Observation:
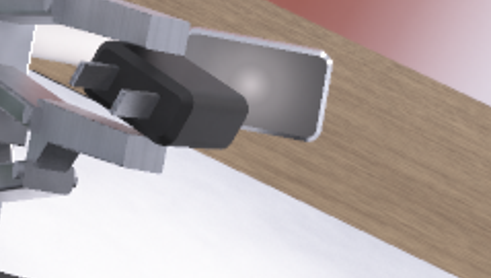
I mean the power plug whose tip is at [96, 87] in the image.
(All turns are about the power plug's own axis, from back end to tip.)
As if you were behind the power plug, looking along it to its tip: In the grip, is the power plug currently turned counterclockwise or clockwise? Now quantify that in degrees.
Counterclockwise, 20 degrees
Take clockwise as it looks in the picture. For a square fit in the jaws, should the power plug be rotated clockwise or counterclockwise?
Counterclockwise
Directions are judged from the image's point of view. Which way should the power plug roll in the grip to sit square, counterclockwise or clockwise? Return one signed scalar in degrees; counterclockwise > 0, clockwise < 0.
20
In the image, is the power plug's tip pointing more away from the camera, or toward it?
Toward
